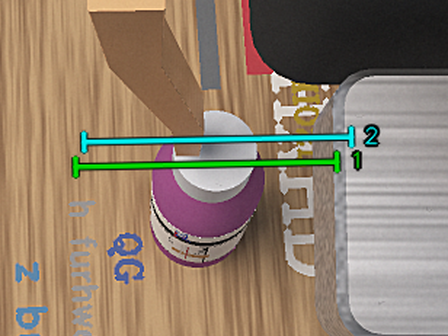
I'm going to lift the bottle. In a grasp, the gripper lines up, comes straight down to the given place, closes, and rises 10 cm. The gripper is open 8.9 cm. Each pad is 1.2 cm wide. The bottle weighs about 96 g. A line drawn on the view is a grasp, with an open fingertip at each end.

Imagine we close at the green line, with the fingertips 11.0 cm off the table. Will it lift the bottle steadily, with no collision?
Yes
